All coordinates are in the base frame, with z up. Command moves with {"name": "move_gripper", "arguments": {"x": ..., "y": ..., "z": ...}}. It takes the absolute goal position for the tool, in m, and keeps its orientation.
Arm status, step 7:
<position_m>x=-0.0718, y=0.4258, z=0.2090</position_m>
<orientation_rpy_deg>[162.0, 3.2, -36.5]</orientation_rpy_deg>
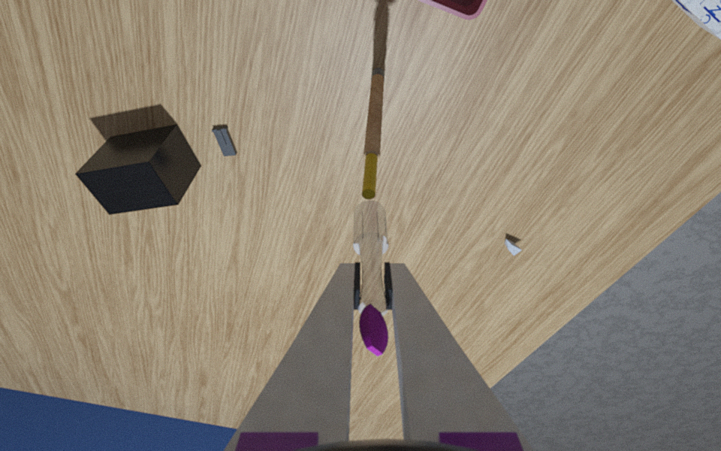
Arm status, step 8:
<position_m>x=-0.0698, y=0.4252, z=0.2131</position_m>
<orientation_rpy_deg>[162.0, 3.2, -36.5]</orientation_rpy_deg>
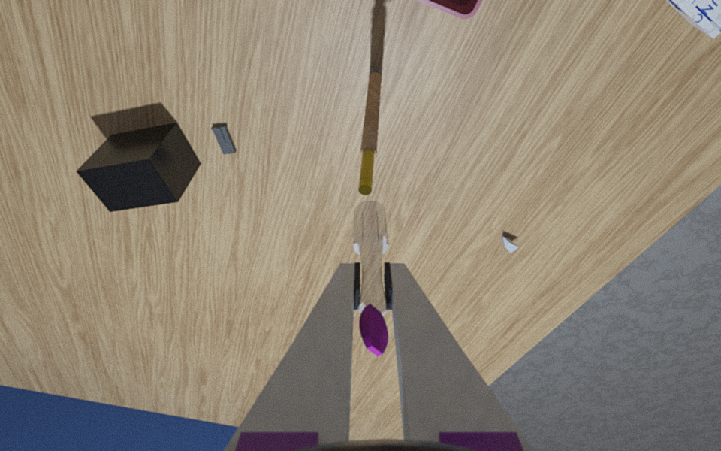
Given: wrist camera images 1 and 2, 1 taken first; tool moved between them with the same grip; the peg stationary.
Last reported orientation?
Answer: [162.0, 3.2, -36.5]

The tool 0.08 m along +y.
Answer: {"name": "move_gripper", "arguments": {"x": -0.0698, "y": 0.5052, "z": 0.2131}}

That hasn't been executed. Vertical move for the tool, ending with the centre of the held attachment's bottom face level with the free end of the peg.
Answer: {"name": "move_gripper", "arguments": {"x": -0.0698, "y": 0.4252, "z": 0.2009}}

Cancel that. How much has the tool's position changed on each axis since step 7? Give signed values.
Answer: x=0.0020, y=-0.0006, z=0.0041
